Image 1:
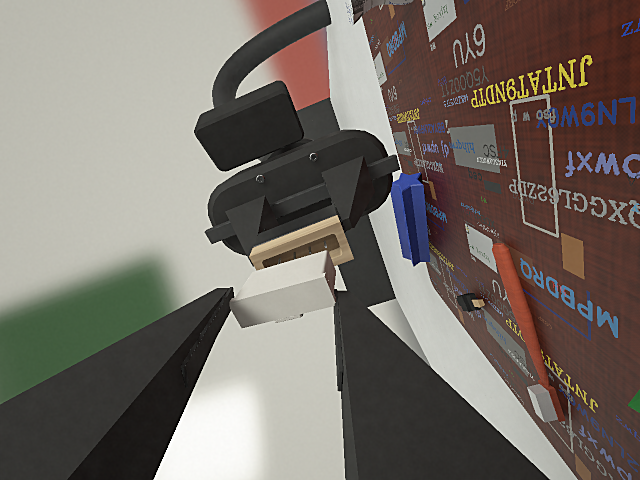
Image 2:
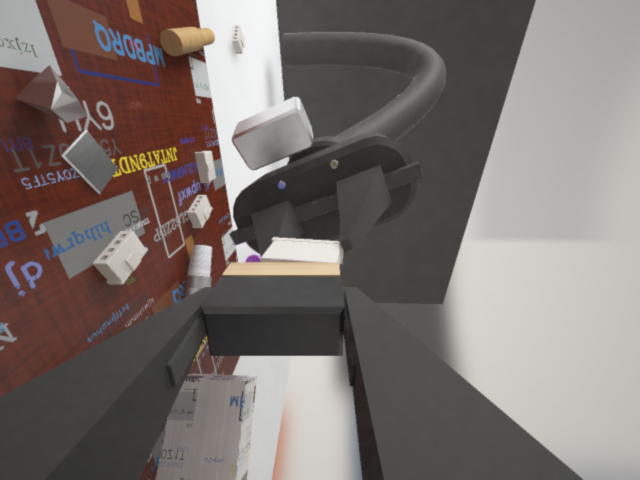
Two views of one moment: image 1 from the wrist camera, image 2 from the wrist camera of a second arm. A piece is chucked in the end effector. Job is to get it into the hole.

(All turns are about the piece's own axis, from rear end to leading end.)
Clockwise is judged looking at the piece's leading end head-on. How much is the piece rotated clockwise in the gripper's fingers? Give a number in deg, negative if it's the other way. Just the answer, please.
21.3
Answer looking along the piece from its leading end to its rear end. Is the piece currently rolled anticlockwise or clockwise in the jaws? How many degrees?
clockwise, 21.3°
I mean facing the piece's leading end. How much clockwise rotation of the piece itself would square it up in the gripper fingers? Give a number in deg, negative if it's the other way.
-21.3
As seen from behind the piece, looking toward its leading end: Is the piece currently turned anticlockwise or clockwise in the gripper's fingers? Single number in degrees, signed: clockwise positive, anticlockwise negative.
-21.3
